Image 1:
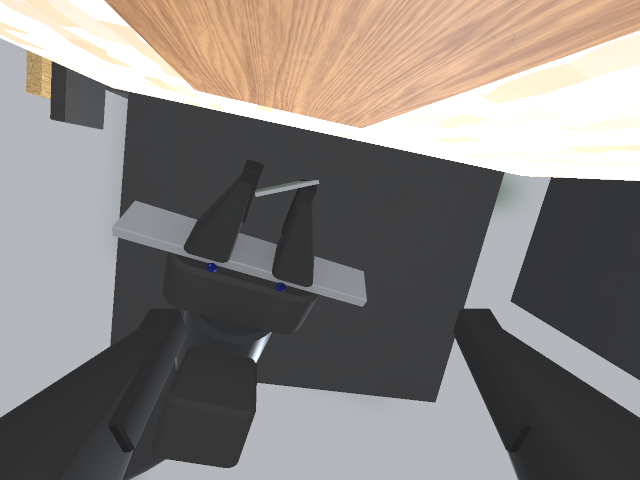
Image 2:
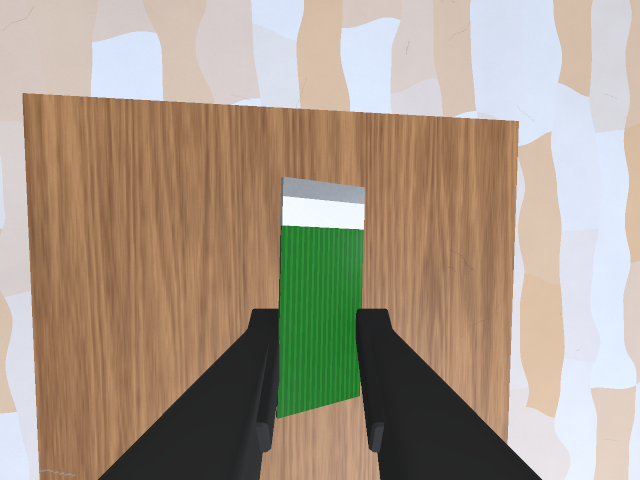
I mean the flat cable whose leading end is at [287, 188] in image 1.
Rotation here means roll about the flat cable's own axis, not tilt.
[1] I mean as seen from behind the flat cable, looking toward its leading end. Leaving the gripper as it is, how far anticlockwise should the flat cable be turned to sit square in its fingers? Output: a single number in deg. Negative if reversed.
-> 31
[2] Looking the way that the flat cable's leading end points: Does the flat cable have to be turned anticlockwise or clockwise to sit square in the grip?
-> anticlockwise
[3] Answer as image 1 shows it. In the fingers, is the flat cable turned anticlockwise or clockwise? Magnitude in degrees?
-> anticlockwise, 31 deg
